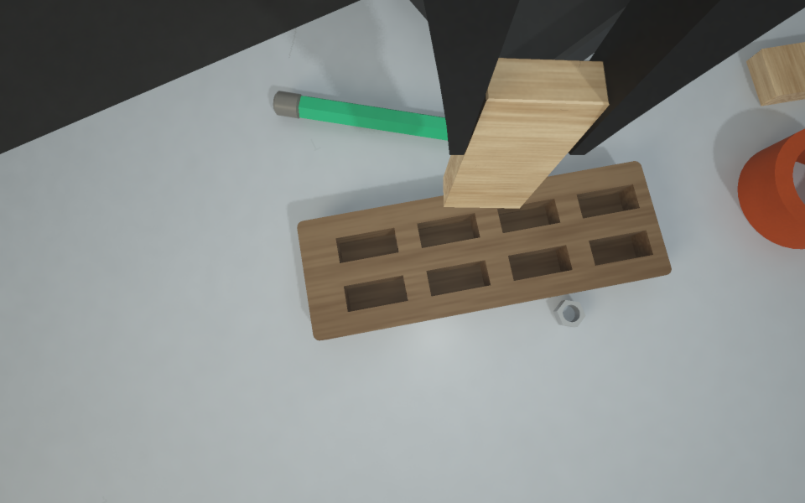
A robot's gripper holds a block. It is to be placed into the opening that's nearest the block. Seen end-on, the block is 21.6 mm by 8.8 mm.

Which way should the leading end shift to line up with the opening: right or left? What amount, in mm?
5 mm left

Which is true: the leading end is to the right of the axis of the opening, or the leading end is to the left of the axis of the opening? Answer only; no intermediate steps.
right

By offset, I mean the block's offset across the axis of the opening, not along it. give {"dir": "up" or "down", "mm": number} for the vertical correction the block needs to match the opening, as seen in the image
{"dir": "down", "mm": 1}

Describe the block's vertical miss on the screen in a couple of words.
Too far up

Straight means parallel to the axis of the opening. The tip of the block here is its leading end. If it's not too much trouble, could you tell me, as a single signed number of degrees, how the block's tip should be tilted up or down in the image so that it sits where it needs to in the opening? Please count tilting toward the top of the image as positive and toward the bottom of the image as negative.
+5°

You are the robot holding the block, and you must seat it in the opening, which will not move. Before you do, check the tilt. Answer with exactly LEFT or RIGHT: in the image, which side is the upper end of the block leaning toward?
RIGHT

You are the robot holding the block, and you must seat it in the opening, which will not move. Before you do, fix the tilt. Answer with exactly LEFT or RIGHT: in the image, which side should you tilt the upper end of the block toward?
LEFT

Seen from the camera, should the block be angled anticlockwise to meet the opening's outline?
Yes

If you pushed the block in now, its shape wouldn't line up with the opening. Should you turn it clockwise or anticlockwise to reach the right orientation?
Turn it anticlockwise.
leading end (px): (480, 193)
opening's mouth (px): (448, 230)

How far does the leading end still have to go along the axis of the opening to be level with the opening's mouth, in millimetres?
Hard to tell from nearly end-on: probably 31 to 49 mm. A look from the side would settle it.
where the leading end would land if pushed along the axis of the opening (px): (461, 227)
